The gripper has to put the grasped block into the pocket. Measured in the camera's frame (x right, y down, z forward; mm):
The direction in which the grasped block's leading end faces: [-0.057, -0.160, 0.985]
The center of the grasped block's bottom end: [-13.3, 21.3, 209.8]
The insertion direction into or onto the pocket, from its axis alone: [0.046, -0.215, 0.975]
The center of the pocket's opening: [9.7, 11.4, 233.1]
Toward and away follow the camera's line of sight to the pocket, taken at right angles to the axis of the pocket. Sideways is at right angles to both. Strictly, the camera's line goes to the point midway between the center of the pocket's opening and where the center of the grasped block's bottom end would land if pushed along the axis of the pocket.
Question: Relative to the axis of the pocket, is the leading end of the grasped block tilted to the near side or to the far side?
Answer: Far side
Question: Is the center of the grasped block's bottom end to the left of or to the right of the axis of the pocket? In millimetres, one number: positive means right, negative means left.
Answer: -20.6
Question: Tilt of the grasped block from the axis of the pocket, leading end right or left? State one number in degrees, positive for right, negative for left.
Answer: -5
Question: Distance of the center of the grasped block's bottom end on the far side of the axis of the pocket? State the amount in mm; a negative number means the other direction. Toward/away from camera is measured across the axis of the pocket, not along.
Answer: +8.5
